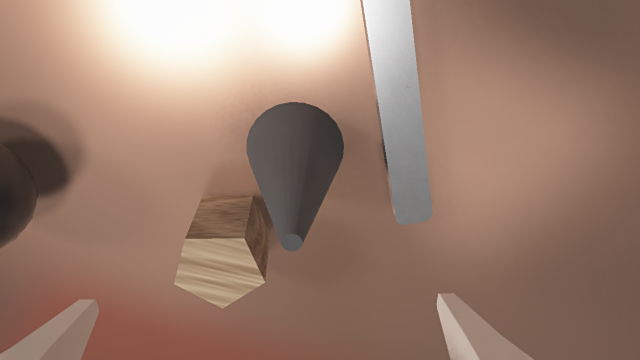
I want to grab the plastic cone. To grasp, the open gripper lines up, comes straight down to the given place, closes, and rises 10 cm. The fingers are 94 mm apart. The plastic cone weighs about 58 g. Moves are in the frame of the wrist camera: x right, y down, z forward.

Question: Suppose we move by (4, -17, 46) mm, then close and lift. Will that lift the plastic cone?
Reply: Yes.

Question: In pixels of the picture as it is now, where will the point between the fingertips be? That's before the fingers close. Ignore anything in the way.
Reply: (293, 225)

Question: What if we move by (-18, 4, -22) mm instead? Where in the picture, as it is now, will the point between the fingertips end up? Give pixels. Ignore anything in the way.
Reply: (181, 342)

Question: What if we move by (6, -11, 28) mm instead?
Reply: (296, 247)

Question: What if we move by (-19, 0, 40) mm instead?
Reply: (228, 272)

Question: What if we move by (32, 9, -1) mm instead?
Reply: (386, 334)
